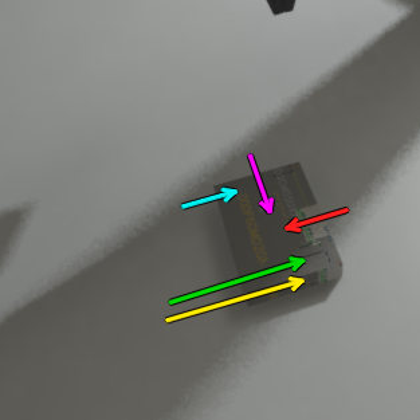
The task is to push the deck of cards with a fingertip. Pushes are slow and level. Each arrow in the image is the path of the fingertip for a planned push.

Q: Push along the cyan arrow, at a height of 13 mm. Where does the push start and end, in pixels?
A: From (183, 206) to (234, 191)

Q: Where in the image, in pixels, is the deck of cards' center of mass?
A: (275, 229)

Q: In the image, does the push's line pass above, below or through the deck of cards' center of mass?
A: Above it

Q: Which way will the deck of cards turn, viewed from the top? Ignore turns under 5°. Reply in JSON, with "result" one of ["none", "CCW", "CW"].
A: {"result": "CW"}
